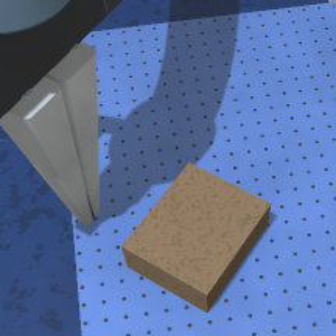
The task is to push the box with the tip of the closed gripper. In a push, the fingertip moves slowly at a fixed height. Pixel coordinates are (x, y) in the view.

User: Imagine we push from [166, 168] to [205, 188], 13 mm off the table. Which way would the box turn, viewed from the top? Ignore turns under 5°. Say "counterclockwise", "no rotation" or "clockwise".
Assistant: clockwise
